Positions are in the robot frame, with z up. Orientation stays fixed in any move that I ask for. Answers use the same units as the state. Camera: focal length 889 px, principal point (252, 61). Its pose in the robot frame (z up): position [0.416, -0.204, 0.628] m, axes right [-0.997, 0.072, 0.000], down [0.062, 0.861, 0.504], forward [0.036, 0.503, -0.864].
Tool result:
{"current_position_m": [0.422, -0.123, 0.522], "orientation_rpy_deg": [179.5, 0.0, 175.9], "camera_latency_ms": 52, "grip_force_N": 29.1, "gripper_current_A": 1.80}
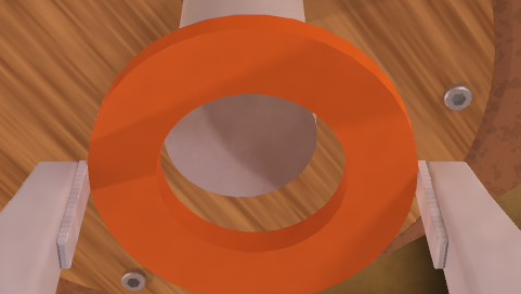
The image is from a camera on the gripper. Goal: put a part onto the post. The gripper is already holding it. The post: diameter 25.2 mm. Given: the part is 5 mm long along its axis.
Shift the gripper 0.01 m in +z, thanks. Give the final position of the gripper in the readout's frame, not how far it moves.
[0.422, -0.123, 0.532]
